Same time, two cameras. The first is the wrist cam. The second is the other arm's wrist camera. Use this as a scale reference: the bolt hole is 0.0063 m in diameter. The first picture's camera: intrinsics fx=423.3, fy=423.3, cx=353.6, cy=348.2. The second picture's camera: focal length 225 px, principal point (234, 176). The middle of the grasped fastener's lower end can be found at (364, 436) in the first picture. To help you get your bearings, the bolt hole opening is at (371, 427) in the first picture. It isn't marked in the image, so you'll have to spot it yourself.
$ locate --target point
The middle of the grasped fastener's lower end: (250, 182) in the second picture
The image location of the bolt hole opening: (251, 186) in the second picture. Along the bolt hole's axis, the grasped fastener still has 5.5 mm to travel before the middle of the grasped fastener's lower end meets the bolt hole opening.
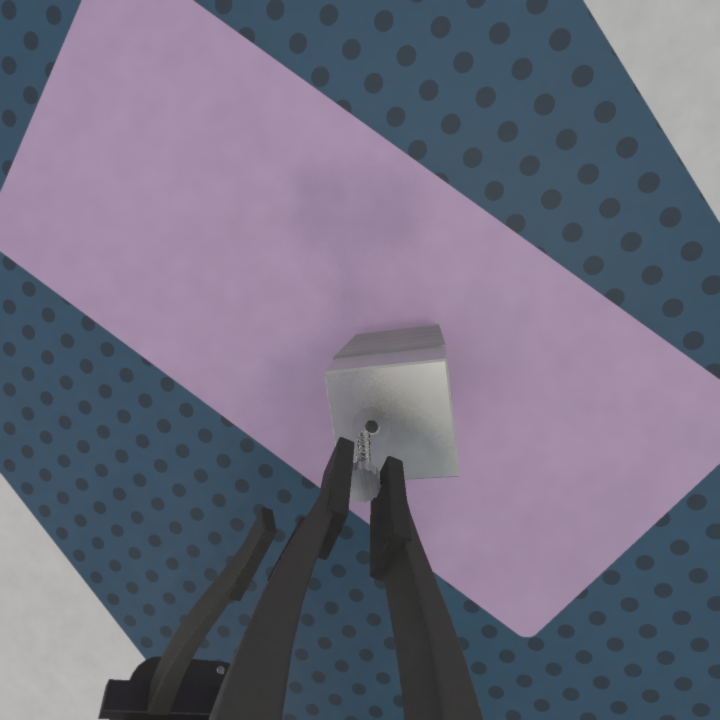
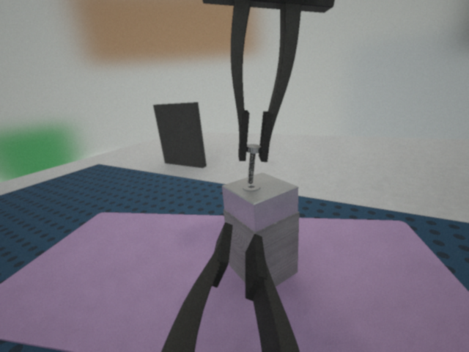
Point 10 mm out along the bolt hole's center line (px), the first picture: (368, 435)
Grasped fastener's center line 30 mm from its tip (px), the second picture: (252, 154)
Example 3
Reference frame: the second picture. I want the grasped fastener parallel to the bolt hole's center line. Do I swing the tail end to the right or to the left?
Left
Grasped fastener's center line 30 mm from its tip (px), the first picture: (362, 473)
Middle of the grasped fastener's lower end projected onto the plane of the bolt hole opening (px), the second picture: (250, 187)
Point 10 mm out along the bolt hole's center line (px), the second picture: (251, 177)
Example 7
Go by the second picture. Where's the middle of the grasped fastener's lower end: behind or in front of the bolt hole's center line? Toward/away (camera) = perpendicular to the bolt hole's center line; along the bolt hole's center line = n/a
In front
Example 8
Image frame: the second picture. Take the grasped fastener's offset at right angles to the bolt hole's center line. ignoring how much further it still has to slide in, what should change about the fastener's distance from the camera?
make it farther
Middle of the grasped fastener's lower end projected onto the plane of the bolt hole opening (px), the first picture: (365, 431)
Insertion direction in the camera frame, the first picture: [0.15, -0.18, 0.97]
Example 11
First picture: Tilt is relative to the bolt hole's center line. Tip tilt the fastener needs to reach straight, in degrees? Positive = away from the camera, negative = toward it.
+3°
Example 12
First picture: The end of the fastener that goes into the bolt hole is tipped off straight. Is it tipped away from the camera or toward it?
toward
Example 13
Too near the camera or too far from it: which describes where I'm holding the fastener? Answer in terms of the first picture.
Too far from it.
